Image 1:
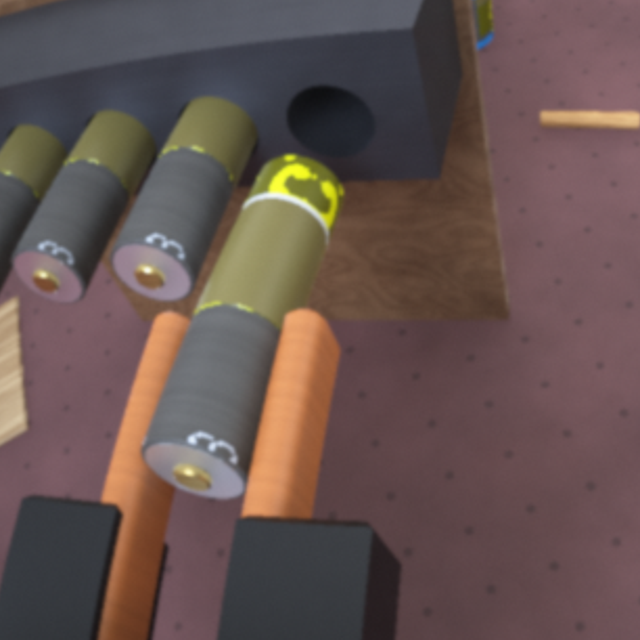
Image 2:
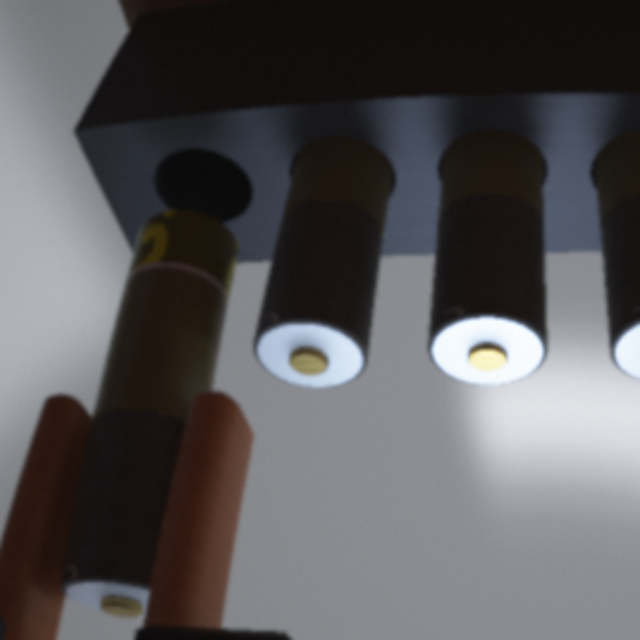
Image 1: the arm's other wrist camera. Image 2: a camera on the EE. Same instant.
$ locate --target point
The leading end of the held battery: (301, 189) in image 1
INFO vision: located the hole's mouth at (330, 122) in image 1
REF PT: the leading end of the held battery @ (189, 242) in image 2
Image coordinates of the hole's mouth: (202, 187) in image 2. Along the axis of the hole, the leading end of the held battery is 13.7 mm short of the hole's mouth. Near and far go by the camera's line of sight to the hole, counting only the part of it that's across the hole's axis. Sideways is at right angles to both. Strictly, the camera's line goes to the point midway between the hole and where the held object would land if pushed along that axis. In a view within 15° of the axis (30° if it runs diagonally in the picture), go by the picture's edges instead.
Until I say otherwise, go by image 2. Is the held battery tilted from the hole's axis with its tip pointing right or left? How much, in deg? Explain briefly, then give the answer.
Tip at (189, 242)
50 mm back along its center line: (122, 601)
If it were straight, that would be at (101, 591)
The difference has a component of 22.7 px right
At about 8.93 px/mm, that's 22.7 / 8.93 = 2.5 mm
Its tail end leans asin(2.5 / 50) = 3° that way, so its tip points left
So: Left, 3 degrees
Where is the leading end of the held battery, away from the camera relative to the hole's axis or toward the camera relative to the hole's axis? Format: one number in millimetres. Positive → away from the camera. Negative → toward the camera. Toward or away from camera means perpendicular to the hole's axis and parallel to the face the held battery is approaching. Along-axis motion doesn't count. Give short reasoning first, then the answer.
Image 2: tip at (189, 242), hole at (202, 187)
Image 1: tip at (301, 189), hole at (330, 122)
Let g be the gap along the axis, d the offset away from image 2's camera, and s the offset to the right in image 2
s ≈ 0.6 mm
In image 2 it looks 7.7 mm out along the axis: 0.72 g + 0.7 d = 7.7
In image 1 it looks 11.4 mm out along the axis: 0.67 g - 0.74 d = 11.4
Solving: g = 13.7 mm, d = -3.0 mm
So: -3.0
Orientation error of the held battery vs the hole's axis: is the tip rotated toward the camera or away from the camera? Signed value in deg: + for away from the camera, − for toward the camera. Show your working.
If it were straight, the held battery would be seen about 50° from end-on
It's seen about 52° from end-on
Its tail end leans 52 - 50 = 2° away from the camera, so its tip points toward the camera
So: -2
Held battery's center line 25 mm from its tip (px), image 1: (250, 310)
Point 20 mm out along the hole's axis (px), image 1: (298, 207)
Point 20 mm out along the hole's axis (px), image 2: (170, 289)
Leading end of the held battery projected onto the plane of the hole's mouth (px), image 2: (211, 175)
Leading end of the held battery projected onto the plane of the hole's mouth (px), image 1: (322, 134)
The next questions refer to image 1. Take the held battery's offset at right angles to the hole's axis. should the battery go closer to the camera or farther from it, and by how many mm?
closer to the camera, 3.0 mm
